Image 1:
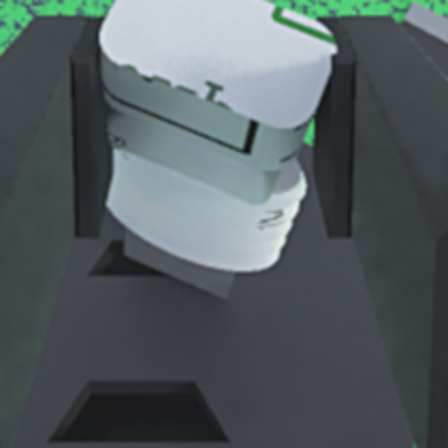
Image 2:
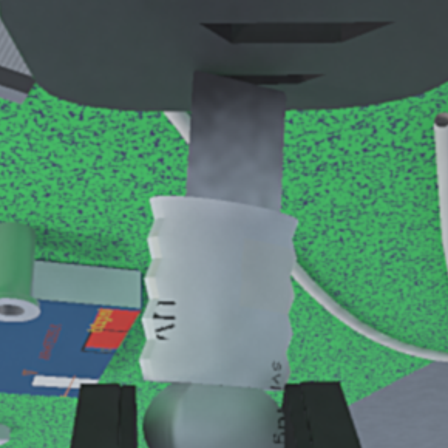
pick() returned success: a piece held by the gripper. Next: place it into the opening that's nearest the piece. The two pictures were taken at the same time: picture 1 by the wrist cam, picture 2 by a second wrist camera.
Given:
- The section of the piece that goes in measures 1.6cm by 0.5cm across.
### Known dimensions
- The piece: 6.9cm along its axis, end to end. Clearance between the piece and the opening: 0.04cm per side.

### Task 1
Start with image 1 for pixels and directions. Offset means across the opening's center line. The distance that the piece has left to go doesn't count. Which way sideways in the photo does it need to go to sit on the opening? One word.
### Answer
left
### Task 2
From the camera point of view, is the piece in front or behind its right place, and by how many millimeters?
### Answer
In front, 2 mm
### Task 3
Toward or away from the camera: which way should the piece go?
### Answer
Away from the camera
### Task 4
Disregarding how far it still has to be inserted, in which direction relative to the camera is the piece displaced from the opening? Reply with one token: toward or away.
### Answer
toward
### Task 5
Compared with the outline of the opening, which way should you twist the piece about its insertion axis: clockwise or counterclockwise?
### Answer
Twist it counterclockwise.
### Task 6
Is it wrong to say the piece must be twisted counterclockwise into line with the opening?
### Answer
No
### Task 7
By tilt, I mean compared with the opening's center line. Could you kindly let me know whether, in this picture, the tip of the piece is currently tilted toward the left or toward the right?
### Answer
The tip is tilted toward the left.
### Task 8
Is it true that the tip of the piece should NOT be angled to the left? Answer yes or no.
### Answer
yes
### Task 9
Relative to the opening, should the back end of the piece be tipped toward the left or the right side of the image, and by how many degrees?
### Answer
Toward the left side, 3 degrees
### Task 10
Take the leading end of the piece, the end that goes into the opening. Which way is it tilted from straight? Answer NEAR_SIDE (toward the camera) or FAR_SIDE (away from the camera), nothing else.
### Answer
FAR_SIDE
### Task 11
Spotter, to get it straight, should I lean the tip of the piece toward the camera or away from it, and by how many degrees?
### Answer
Toward the camera, 9°
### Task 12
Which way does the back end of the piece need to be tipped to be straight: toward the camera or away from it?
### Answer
The back end needs to be tipped away from the camera.
